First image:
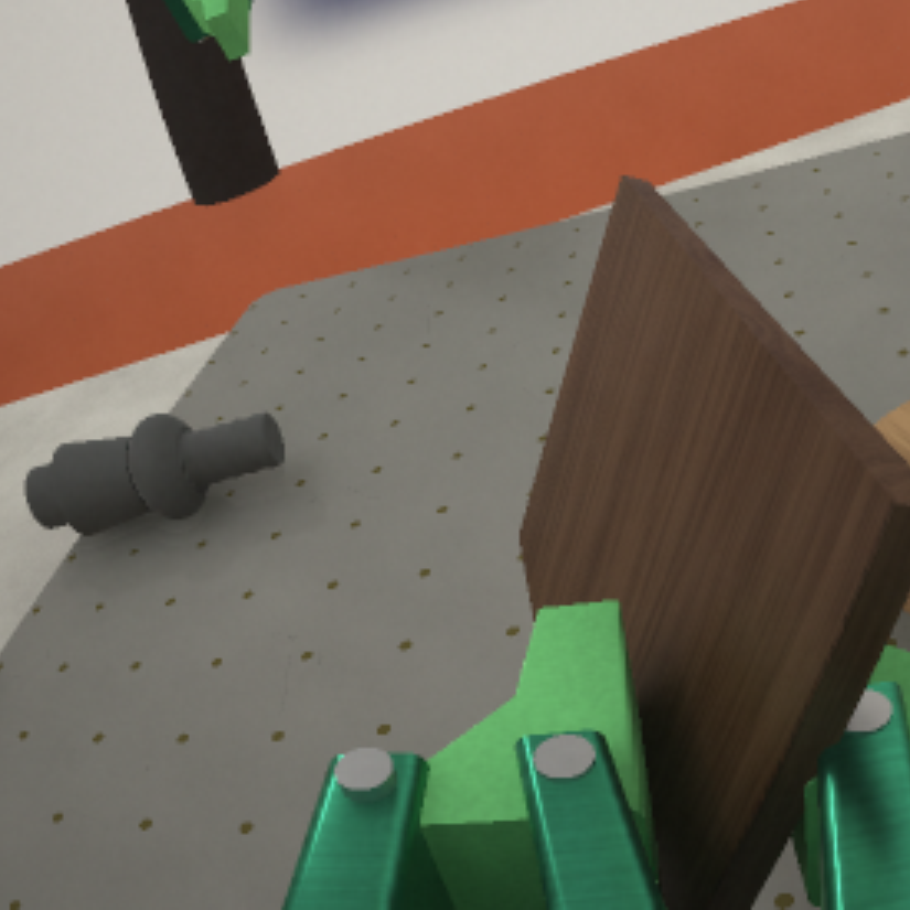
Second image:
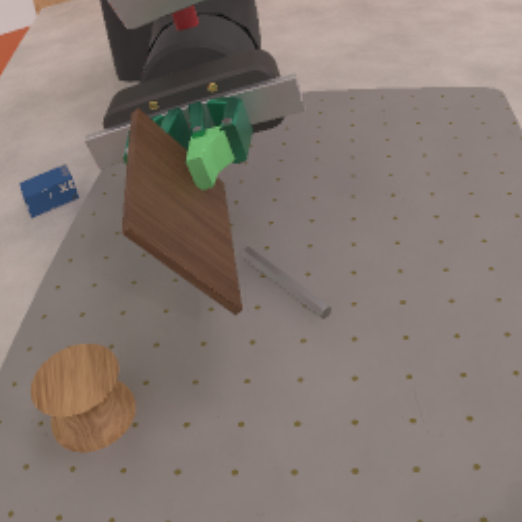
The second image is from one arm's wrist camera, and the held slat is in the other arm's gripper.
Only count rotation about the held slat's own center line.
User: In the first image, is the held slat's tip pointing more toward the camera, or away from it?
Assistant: Away
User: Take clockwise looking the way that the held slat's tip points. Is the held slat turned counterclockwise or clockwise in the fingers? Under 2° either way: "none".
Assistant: Clockwise
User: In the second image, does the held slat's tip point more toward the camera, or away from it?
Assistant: Toward
